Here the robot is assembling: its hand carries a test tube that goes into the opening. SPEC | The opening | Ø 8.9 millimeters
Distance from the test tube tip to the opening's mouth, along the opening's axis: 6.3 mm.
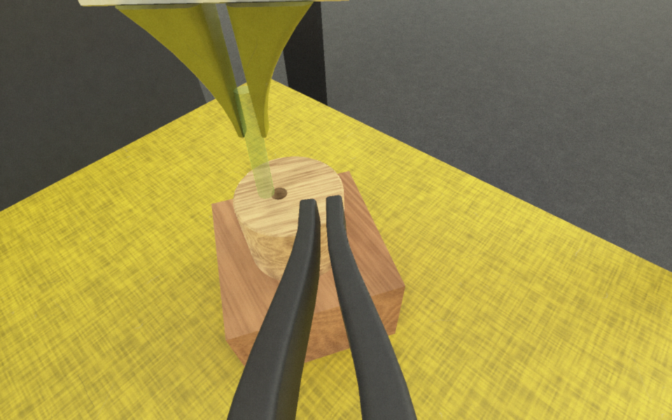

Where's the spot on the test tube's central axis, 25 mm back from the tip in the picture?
[257, 151]
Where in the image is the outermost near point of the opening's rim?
[280, 199]
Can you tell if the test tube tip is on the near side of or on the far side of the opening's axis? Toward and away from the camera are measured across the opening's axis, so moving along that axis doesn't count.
near side
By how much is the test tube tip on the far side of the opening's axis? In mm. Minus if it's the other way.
-5
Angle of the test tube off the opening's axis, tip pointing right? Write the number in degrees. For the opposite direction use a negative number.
-2
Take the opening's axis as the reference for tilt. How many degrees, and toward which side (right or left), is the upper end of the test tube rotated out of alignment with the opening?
2° to the right
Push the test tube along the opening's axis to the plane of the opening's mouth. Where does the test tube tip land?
[268, 202]
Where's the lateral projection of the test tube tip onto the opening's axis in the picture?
[277, 185]
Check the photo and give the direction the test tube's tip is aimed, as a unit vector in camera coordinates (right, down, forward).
[0.04, 0.74, 0.67]
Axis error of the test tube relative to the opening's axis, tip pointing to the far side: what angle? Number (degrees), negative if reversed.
-7
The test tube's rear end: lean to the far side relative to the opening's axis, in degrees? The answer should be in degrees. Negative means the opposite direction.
7
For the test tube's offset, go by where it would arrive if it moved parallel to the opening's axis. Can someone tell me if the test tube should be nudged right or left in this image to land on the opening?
It should be nudged right.
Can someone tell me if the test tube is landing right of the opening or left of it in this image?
It's landing left of it.
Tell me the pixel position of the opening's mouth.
[279, 193]
